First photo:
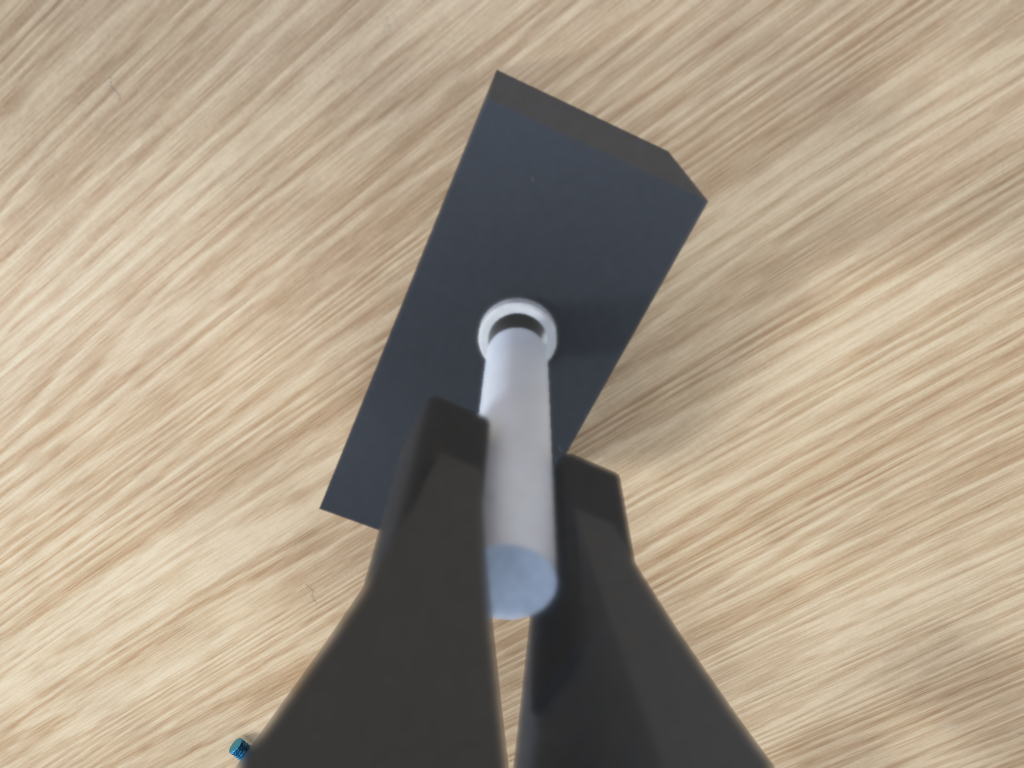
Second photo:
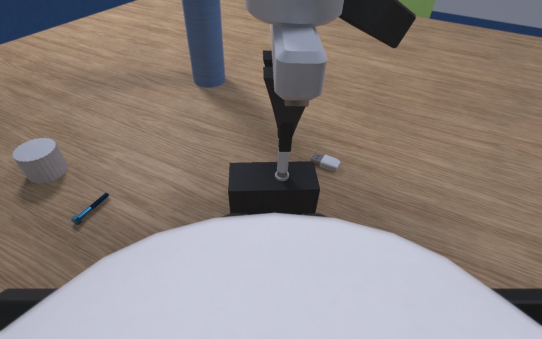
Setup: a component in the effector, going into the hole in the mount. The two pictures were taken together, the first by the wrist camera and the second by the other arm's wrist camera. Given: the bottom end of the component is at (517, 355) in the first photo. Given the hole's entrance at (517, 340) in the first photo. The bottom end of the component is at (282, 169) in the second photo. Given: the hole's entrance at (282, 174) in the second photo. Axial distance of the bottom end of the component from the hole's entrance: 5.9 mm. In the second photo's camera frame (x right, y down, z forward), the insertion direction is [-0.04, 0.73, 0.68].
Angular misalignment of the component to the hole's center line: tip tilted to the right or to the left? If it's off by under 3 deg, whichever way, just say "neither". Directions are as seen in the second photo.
neither

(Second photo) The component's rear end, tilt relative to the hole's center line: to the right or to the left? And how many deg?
0 deg
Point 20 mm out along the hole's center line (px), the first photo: (515, 397)
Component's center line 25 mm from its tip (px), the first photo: (513, 437)
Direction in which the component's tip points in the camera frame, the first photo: [0.02, -0.46, 0.89]
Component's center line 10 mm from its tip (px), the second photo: (283, 161)
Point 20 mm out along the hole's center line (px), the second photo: (283, 157)
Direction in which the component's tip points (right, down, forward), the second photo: [-0.04, 0.73, 0.68]
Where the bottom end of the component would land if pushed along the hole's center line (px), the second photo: (282, 174)
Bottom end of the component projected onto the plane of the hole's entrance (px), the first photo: (517, 340)
